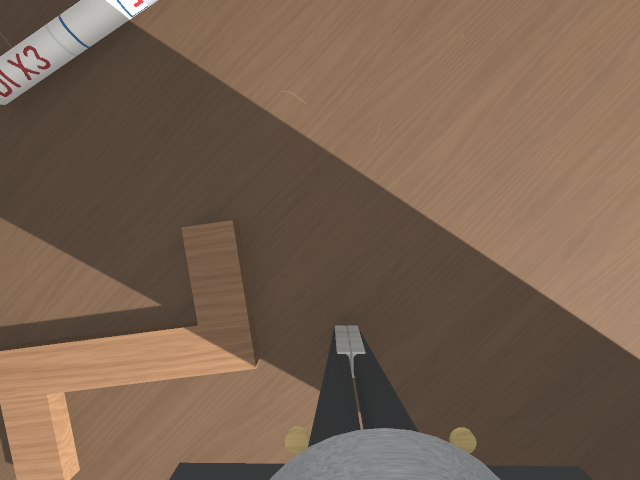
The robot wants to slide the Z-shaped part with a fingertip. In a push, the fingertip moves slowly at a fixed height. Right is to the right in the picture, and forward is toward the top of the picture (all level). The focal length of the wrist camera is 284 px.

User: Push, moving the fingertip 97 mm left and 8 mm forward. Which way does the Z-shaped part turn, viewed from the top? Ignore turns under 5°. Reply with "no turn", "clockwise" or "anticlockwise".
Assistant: anticlockwise
